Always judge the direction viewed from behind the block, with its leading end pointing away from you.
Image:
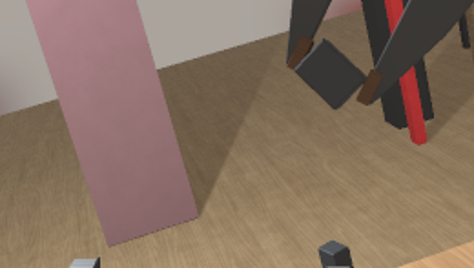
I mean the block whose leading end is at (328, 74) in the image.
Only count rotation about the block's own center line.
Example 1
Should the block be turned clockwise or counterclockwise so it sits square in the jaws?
clockwise
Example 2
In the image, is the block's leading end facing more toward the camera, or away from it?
toward
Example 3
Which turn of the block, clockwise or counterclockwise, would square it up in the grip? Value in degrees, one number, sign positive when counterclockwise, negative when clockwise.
-17
